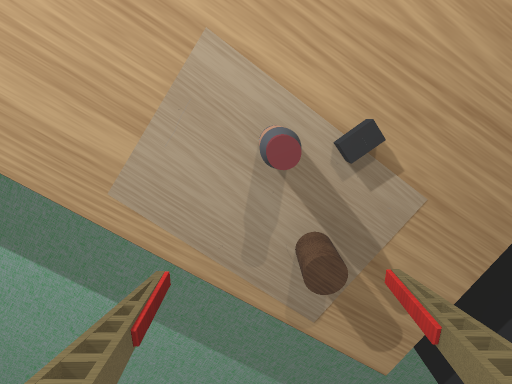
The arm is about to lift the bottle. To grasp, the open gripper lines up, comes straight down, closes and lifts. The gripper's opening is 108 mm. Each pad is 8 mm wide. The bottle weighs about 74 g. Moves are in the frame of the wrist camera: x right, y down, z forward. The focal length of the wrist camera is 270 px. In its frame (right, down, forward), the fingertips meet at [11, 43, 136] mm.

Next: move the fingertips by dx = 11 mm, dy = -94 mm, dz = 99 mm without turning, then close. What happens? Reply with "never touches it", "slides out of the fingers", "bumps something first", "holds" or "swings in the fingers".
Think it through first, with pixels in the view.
Open fingertips: [219, 133] and [343, 132]
Their height above the table: 81 mm
Way in: clear.
The fingers overlap it by 23 mm from their tips.
They meet a corner or a slope.
That's too steep for friction to hold.
Answer: slides out of the fingers

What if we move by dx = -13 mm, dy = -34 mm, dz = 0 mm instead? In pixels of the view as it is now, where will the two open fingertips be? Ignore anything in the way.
[145, 210] and [359, 208]

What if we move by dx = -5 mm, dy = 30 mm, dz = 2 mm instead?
[162, 335] and [374, 333]

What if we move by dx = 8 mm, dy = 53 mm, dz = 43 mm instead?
[203, 337] and [366, 335]

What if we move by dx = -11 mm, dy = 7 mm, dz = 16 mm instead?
[160, 280] and [352, 279]
